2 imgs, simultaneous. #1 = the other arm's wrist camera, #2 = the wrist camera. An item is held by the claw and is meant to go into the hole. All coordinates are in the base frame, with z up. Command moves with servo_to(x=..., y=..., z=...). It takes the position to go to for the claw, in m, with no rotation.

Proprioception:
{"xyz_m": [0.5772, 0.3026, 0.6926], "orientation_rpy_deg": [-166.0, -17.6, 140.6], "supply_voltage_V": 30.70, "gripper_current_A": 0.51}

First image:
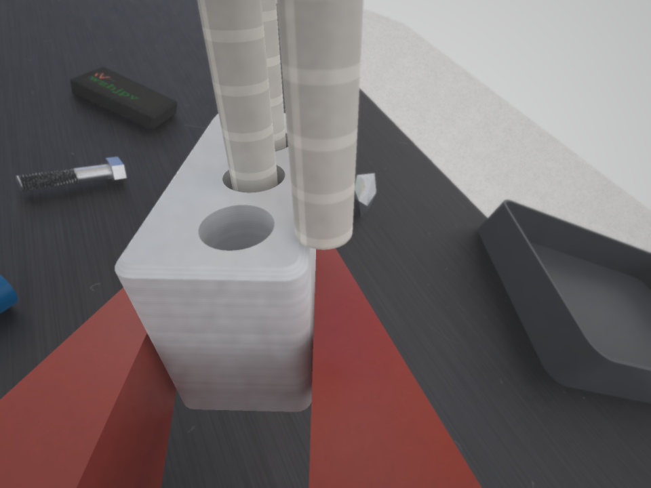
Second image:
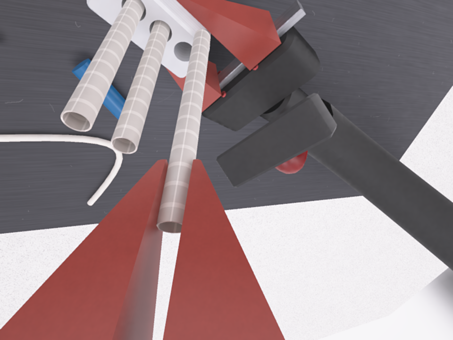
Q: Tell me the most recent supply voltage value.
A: 30.70 V
